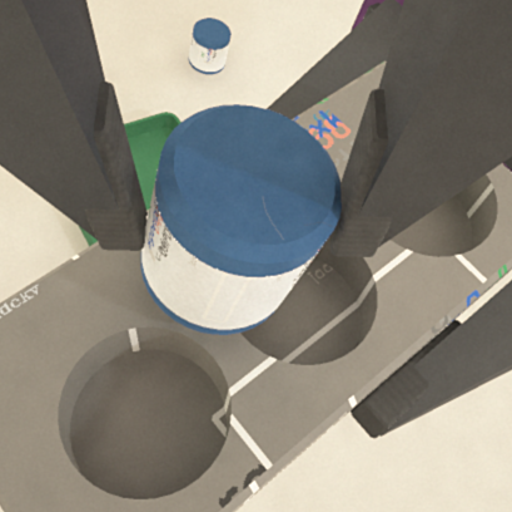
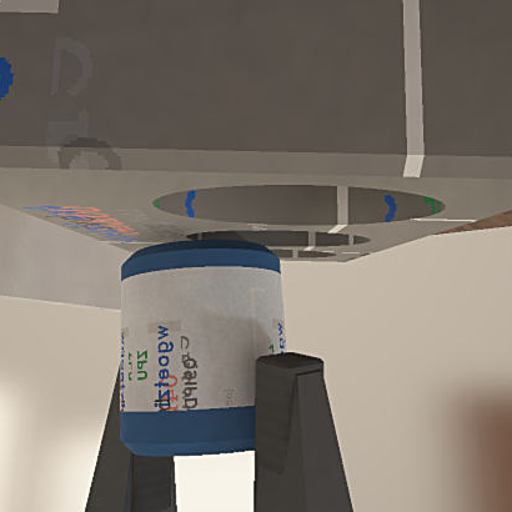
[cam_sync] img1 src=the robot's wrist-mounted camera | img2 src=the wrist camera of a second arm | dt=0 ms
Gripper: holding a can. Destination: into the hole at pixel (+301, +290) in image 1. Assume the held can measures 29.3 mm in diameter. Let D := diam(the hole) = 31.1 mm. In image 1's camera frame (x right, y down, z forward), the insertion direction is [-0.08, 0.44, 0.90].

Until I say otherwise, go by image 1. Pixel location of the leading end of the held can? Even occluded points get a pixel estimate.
(213, 268)

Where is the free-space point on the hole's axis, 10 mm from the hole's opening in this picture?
(310, 268)

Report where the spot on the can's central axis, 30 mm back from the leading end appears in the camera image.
(251, 183)

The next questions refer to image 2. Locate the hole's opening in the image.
(277, 239)

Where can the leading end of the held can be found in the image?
(201, 254)

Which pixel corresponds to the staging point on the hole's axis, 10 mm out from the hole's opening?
(276, 299)

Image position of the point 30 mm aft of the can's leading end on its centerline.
(206, 426)

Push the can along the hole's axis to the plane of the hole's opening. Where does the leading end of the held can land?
(201, 243)

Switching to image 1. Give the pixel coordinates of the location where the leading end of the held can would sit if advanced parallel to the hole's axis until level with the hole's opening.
(213, 273)

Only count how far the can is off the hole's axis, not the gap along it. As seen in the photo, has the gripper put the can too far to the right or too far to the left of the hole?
It has put it too far to the left.

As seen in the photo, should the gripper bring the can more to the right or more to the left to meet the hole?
It should bring it more to the right.

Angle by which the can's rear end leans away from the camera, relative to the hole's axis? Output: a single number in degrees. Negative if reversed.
+3

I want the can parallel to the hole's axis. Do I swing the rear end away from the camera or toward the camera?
toward

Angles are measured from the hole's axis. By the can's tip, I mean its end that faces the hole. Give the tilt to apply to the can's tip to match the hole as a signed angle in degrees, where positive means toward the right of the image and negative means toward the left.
+8°

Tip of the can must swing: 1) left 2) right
2
